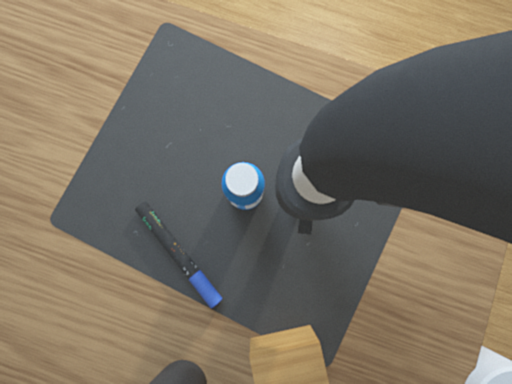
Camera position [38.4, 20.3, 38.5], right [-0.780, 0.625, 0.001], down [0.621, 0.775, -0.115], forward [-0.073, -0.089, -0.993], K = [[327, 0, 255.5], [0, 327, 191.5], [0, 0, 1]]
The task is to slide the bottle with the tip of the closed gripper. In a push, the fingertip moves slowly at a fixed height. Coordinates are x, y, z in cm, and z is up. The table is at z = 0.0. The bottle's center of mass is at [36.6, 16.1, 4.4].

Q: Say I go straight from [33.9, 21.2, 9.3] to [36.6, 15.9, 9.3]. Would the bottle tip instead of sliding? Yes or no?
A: Yes
